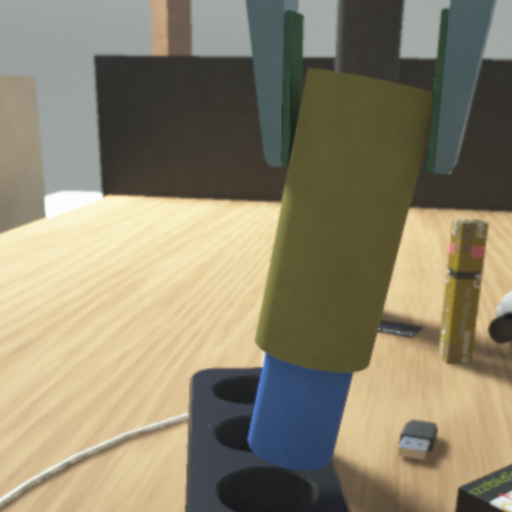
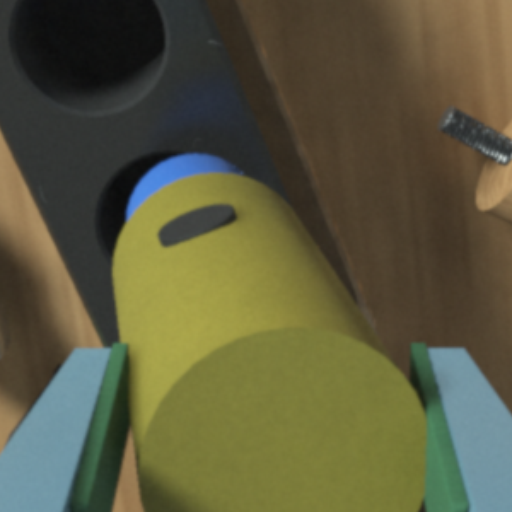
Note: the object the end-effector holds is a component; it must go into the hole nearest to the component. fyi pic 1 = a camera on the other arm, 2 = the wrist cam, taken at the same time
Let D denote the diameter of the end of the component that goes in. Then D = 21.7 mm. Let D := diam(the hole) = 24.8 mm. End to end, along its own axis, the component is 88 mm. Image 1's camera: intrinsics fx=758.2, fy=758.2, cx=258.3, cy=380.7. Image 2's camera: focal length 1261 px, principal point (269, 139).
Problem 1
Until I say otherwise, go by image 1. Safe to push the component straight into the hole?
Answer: Not yet. Tilt the component's tail end 10 degrees left, pivoting on its tip. Move the component 5 mm left and 3 mm toward the camera. Then push it straight in.
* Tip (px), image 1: (289, 450)
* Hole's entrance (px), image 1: (266, 490)
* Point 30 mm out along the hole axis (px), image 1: (269, 379)
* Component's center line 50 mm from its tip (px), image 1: (333, 255)
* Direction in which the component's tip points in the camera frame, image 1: [-0.19, 0.92, 0.34]
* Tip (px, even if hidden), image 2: (193, 218)
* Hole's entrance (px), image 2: (171, 224)
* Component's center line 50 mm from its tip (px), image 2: (234, 327)
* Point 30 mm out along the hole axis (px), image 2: (156, 294)
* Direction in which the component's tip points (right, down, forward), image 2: [-0.16, -0.21, 0.96]
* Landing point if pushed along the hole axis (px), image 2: (197, 198)
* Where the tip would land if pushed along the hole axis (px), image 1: (288, 484)
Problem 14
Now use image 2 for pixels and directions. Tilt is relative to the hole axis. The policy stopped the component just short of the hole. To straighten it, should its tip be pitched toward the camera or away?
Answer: Its tip should be pitched toward the camera.
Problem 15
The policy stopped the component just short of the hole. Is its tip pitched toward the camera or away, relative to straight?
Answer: Its tip is pitched away from the camera.
